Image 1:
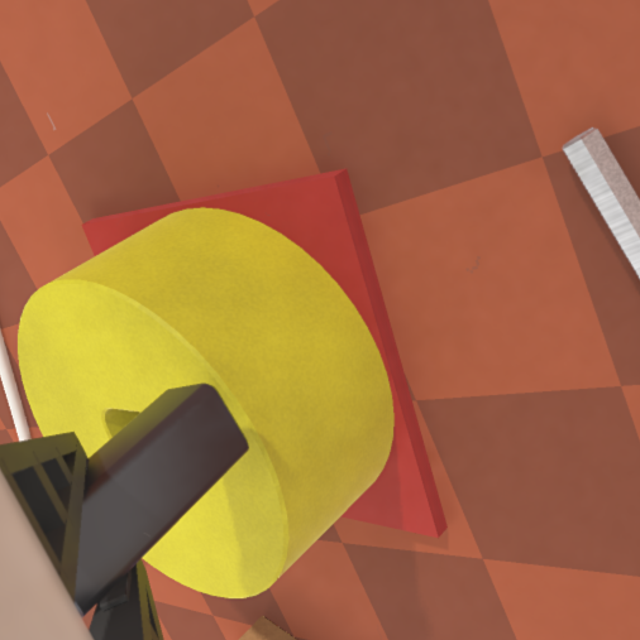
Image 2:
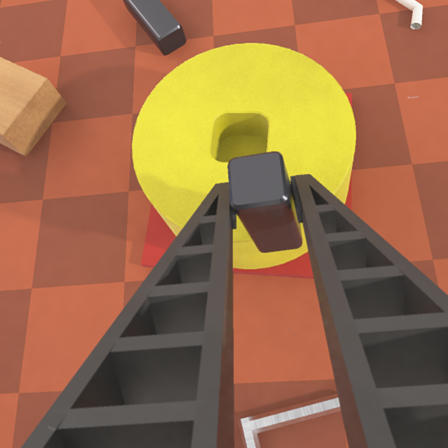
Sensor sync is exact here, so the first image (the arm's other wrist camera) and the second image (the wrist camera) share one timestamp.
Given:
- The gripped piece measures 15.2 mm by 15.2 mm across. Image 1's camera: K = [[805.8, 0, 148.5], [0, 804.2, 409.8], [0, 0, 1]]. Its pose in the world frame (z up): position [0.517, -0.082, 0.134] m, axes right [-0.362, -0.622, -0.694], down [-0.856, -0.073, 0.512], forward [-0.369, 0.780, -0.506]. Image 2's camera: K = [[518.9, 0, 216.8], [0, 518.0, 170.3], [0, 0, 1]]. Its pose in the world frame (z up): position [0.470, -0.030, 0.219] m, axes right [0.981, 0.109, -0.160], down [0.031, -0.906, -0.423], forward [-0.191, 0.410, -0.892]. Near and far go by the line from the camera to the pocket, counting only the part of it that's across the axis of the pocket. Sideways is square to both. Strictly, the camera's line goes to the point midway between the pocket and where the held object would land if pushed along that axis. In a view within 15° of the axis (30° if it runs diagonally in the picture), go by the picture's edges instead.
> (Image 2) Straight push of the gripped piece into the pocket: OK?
No. Tilt the gripped piece's back end 4° right, pivoting on its tip. Turn it 10° clockwise, as seen from its back end. Move the gripped piece 6 mm left and 43 mm away from the camera. Then slide it straight in.
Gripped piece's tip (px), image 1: (208, 417)
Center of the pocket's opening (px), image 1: (141, 451)
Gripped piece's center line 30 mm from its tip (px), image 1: (96, 523)
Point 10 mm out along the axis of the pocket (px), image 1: (110, 475)
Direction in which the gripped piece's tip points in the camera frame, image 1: [0.65, -0.57, 0.49]
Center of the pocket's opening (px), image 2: (239, 136)
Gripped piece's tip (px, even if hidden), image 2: (278, 229)
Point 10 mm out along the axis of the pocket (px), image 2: (236, 123)
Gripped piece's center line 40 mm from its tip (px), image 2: (258, 184)
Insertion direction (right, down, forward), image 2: [0.16, 0.42, 0.89]
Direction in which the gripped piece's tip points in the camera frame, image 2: [0.23, 0.41, 0.88]
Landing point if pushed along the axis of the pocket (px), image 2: (279, 237)
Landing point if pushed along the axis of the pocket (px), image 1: (236, 395)
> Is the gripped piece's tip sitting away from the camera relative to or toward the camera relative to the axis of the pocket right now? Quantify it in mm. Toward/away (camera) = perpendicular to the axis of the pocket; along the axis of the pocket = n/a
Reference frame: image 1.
Toward, 43 mm
